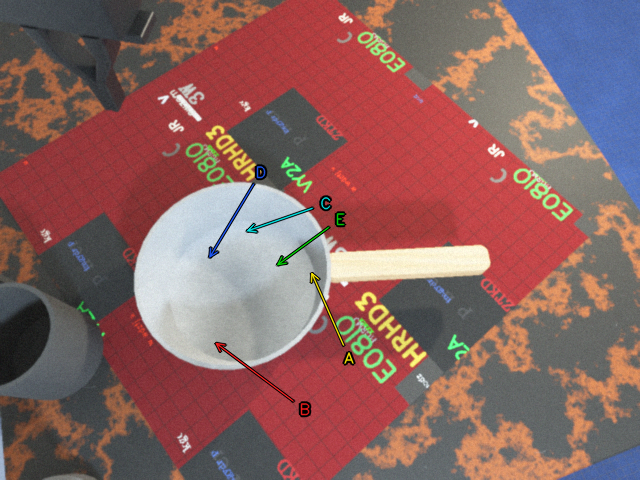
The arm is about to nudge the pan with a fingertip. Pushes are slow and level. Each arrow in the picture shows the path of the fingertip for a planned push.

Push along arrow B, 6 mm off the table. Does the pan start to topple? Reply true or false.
false
